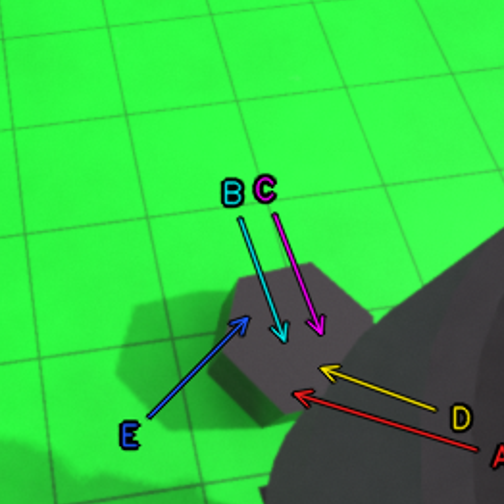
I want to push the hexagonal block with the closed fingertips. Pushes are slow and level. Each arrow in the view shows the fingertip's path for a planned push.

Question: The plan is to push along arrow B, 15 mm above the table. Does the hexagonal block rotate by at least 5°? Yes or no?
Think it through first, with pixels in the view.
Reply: The push goes from (240, 219) to (284, 340).
In the view, it goes mostly down.
The center of mass is at (286, 346).
The push's line passes through the center of mass.
Pushing down, through the center of mass, slides it with almost no turn.
Answer: No
